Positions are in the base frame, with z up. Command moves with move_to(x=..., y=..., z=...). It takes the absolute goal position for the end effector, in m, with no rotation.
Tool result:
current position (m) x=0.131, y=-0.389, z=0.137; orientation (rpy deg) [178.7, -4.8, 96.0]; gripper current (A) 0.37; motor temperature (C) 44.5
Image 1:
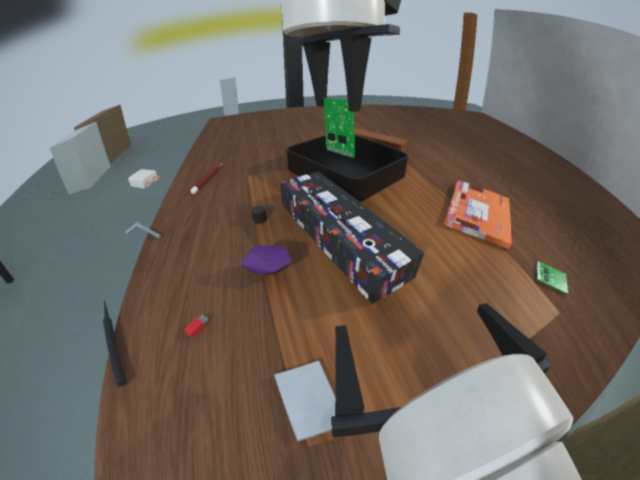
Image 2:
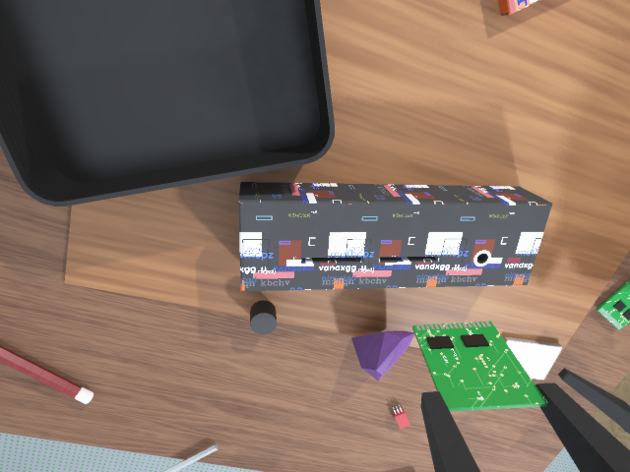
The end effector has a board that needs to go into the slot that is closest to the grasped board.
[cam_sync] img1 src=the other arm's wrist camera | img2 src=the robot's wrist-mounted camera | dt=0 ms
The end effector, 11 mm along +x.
move_to(x=0.142, y=-0.389, z=0.137)
